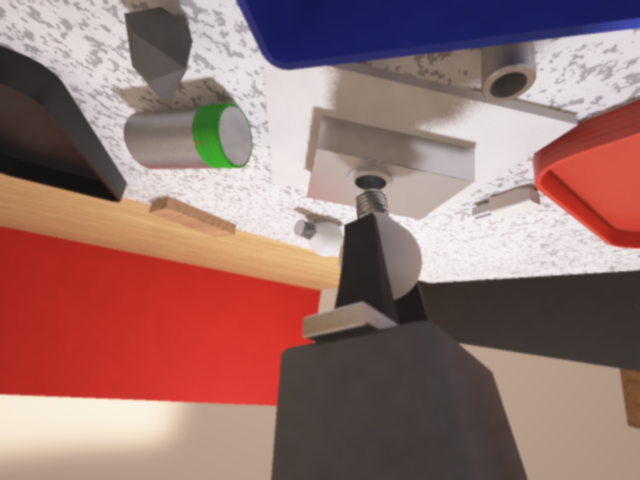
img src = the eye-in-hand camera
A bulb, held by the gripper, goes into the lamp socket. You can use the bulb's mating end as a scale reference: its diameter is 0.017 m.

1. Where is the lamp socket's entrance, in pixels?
(370, 183)
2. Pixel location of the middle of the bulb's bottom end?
(370, 198)
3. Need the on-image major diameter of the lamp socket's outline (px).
32 px
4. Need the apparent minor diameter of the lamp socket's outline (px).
16 px
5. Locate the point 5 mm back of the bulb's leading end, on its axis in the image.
(371, 205)
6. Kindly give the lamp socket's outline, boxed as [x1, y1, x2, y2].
[354, 174, 386, 190]
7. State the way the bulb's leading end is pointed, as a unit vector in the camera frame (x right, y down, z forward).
[0.00, -0.81, 0.58]
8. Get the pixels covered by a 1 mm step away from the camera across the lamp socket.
0.9
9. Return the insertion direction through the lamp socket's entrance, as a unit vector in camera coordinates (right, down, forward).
[0.15, -0.95, 0.28]
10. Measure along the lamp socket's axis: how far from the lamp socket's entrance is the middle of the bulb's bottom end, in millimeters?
9.7 mm
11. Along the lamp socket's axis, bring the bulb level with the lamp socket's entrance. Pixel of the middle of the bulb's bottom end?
(371, 182)
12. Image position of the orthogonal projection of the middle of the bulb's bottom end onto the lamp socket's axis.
(368, 199)
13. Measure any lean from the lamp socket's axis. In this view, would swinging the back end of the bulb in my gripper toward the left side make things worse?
No
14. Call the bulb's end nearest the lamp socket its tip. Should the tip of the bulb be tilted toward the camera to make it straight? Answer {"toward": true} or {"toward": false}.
{"toward": true}
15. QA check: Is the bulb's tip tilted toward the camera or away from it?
The tip is tilted 18.0° away from the camera.
